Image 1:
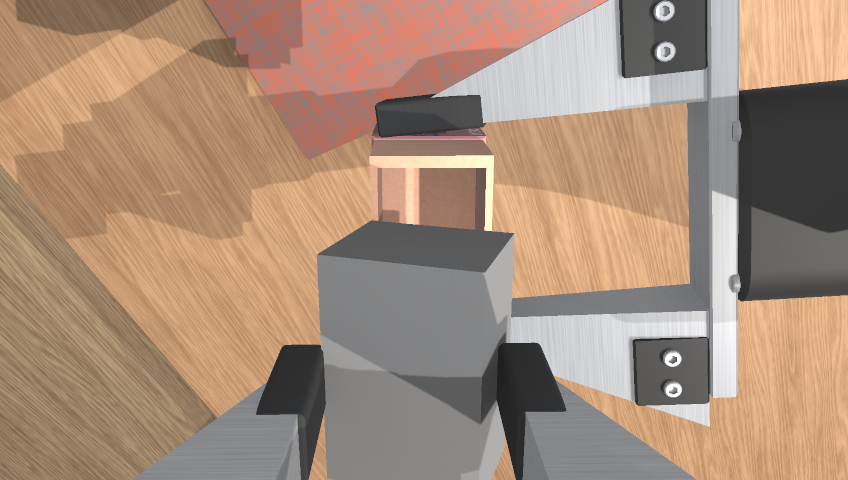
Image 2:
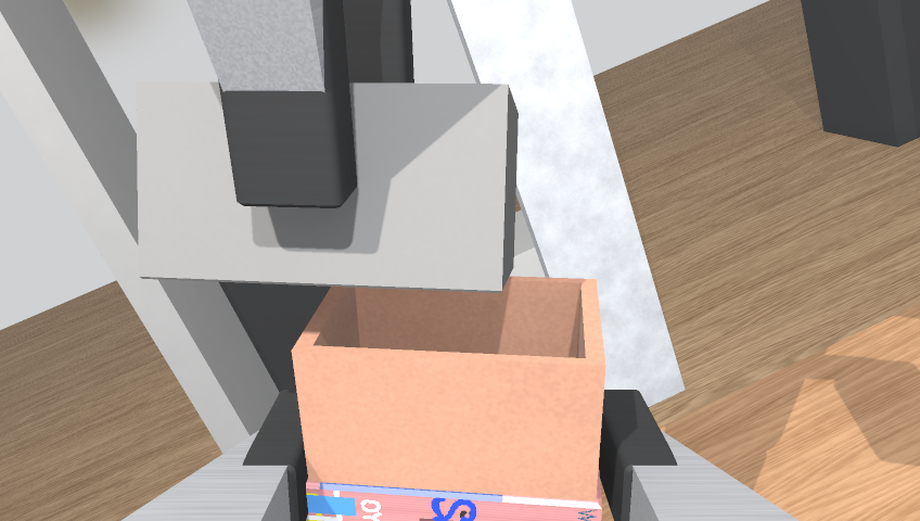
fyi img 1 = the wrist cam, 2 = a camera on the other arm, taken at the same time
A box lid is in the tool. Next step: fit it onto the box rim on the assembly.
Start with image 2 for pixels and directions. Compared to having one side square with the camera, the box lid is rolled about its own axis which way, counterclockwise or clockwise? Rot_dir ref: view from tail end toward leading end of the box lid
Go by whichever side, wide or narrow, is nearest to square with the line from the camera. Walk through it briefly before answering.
Across its leading end, its midline runs from (194, 267) to (508, 279)
Square to the camera, that would run from (179, 272) to (505, 275)
So it's rolled about 15° clockwise
So: clockwise

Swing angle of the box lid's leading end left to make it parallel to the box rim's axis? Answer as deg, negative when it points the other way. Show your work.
Leading end at (347, 273)
10 mm back along its center line: (348, 203)
If it were straight, that would be at (341, 208)
The difference has a component of 5.4 px right
At about 7.18 px/mm, that's 5.4 / 7.18 = 0.8 mm
Its tail end leans asin(0.8 / 10) = 5° that way, so its leading end points left
So: -5

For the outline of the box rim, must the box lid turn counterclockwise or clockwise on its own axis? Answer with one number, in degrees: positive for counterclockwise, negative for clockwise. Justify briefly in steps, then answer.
Across its leading end, its midline runs from (194, 267) to (508, 279)
Matched to the box rim, that would run from (194, 267) to (508, 279)
So it's rolled about 0°
So: 0

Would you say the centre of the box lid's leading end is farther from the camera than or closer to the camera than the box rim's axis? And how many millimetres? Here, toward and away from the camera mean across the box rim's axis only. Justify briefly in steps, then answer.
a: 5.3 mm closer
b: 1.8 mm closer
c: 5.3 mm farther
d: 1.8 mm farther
Image 2: leading end at (347, 273), box rim at (456, 311)
Image 1: leading end at (439, 332), box rim at (431, 253)
Let g be the gap along the axis, d the offset away from image 2's camera, and s the offset to the right in image 2
s ≈ -15.4 mm
In image 2 it looks 5.9 mm out along the axis: 0.88 g + 0.47 d + 0.04 s = 5.9
In image 1 it looks 0.1 mm across the axis (right is positive): -0.99 d - 0.12 s = 0.1
Solving: g = 6.5 mm, d = 1.8 mm
So: d

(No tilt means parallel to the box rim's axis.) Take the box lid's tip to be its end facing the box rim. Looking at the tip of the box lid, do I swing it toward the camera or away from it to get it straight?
Away

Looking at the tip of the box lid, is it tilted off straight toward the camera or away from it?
Toward

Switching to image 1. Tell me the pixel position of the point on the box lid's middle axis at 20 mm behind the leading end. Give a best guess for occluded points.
(407, 375)

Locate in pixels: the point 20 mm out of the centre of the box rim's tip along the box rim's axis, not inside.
(434, 286)

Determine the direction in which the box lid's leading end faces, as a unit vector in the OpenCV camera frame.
[0.32, -0.27, 0.91]

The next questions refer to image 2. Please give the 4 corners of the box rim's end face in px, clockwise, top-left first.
(341, 270), (596, 279), (605, 365), (291, 350)

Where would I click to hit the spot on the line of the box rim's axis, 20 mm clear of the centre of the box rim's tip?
(453, 182)

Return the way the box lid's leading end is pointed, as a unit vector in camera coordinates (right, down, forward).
[-0.02, 1.00, 0.09]

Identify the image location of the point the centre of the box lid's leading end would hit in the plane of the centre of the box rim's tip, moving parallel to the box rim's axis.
(351, 312)

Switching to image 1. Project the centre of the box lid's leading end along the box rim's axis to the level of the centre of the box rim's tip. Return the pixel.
(438, 320)
